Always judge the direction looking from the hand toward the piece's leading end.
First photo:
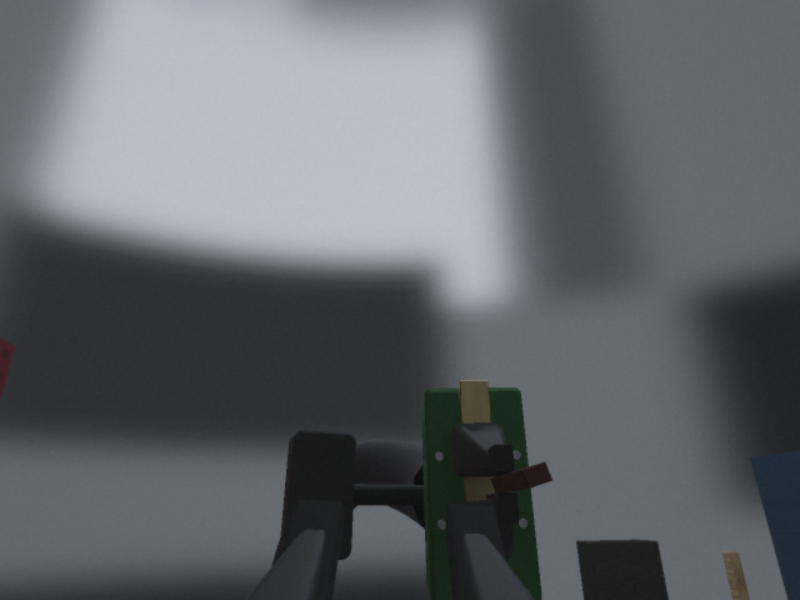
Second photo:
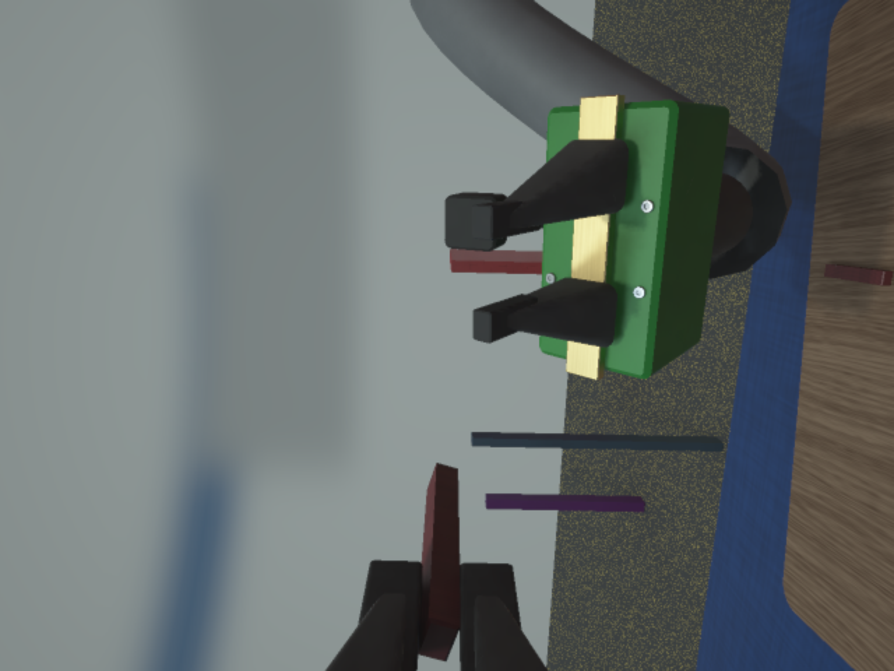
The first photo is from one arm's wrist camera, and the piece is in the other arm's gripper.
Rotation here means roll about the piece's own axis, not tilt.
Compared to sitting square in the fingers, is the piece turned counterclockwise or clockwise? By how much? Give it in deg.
16.2 deg clockwise

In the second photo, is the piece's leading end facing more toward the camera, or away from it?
Away
